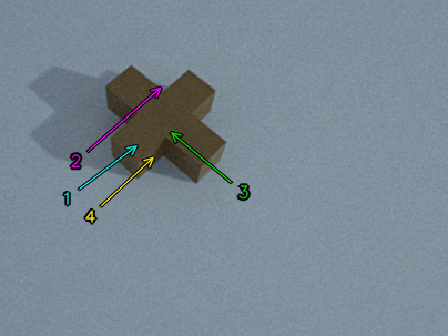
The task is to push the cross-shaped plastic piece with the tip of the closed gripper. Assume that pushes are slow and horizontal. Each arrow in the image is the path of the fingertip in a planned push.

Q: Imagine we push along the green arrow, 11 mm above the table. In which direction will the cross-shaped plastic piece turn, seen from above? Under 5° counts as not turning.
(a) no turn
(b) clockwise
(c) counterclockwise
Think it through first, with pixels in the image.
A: The push goes from (230, 182) to (171, 133).
In the image, it goes mostly left.
The center of mass is at (163, 123).
The push's line passes through the center of mass.
Pushing left, through the center of mass, slides it with almost no turn.
Answer: a
